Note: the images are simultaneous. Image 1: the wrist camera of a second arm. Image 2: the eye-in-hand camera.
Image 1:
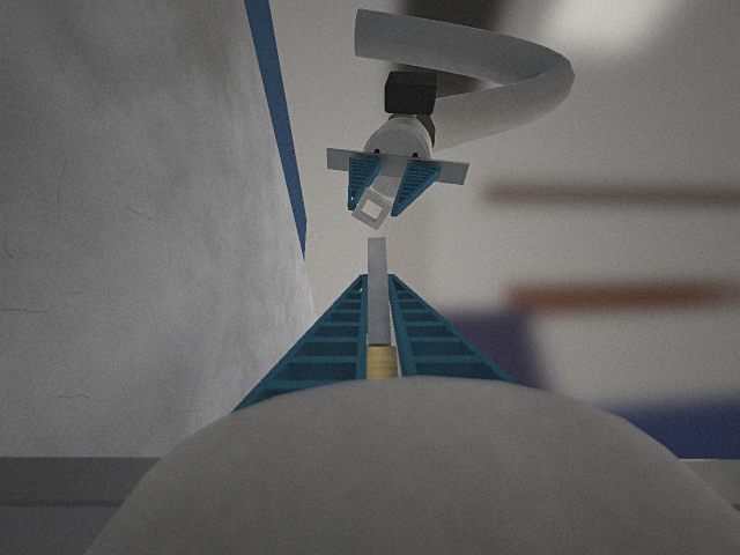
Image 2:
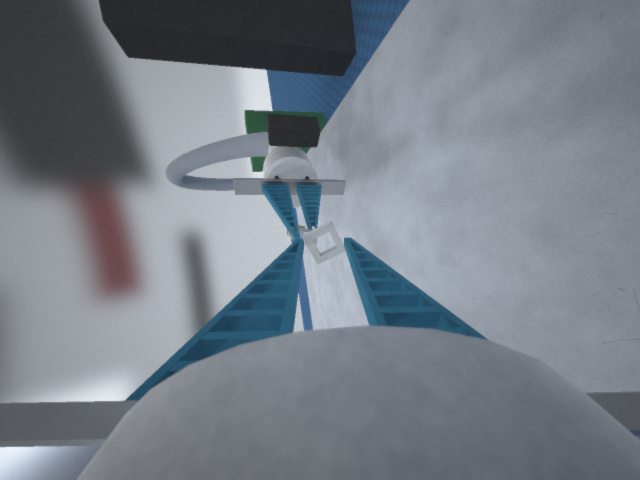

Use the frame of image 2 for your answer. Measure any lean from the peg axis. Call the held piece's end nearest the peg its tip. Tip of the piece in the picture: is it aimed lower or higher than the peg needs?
higher
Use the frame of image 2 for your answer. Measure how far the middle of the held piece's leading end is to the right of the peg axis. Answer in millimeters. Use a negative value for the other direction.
3
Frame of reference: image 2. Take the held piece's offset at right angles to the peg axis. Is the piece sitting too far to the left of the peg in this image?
No
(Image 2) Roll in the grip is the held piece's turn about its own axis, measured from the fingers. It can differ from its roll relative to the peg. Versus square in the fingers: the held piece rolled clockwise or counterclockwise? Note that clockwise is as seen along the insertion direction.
Counterclockwise
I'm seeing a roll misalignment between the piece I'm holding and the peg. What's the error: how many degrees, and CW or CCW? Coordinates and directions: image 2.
28° CCW
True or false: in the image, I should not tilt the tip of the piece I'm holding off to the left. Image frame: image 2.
False
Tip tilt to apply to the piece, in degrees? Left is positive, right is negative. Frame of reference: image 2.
+10°
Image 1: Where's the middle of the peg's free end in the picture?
(376,241)
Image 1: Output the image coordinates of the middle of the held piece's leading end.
(371,211)
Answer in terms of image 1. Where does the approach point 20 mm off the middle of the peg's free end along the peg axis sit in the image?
(375,217)
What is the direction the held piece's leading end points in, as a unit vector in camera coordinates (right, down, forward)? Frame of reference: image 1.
[-0.19, 0.66, -0.73]
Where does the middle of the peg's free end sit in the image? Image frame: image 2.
(311,238)
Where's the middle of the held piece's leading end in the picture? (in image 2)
(324,241)
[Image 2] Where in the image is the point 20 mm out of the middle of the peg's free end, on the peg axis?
(318,241)
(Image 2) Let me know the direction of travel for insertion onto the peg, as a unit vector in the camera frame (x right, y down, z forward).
[-0.22, -0.13, 0.97]
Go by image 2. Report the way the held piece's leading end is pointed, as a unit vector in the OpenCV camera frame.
[-0.04, -0.36, 0.93]
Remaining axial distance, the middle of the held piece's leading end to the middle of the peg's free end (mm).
25 mm
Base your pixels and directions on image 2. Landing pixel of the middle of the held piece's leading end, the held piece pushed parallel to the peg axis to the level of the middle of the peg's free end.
(314,237)
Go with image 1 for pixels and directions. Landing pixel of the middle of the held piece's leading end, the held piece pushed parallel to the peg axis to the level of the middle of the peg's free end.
(371,241)
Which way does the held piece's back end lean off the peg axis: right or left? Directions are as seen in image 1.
Right
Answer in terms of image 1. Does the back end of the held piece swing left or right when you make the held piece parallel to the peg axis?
Left
